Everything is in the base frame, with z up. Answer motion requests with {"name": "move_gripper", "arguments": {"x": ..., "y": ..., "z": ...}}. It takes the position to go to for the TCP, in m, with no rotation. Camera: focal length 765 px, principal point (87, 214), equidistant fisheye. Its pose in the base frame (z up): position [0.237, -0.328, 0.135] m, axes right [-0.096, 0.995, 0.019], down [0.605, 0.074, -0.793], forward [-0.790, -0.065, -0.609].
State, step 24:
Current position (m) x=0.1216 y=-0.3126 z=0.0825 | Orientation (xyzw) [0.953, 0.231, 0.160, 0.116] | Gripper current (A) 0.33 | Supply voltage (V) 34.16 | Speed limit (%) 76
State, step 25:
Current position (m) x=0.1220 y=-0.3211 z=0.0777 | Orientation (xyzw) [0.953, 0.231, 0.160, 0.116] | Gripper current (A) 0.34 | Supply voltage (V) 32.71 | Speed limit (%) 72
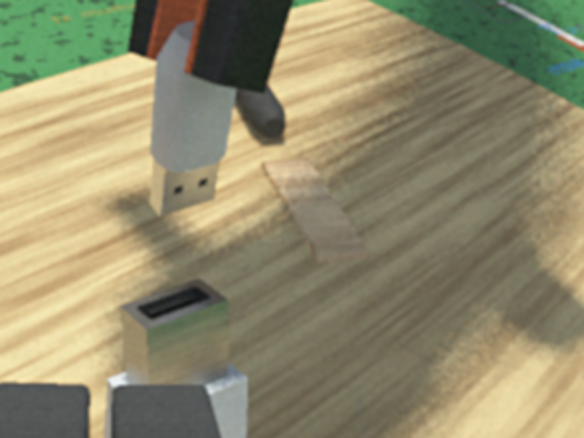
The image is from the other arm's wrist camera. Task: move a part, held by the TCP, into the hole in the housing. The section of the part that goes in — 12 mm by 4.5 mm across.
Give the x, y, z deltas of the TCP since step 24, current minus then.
x=0.0004 y=-0.0085 z=-0.0048
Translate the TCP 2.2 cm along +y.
{"name": "move_gripper", "arguments": {"x": 0.1220, "y": -0.2991, "z": 0.0777}}
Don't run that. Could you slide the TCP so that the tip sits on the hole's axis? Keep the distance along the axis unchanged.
{"name": "move_gripper", "arguments": {"x": 0.1385, "y": -0.3233, "z": 0.0810}}
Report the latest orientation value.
[0.953, 0.231, 0.160, 0.116]
